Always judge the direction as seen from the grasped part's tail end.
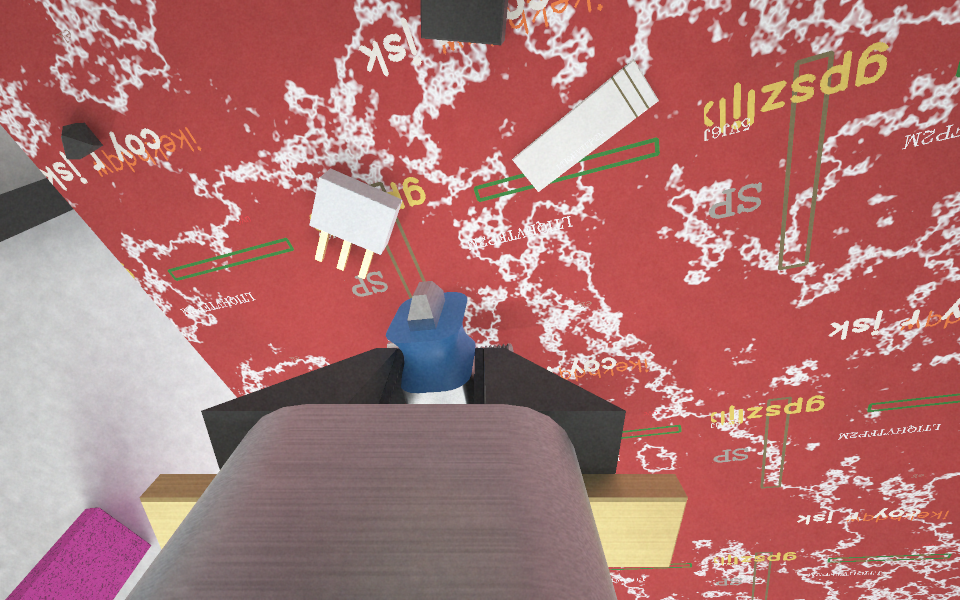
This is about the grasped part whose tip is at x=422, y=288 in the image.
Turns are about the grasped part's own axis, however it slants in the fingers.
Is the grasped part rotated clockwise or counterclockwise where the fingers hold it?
counterclockwise
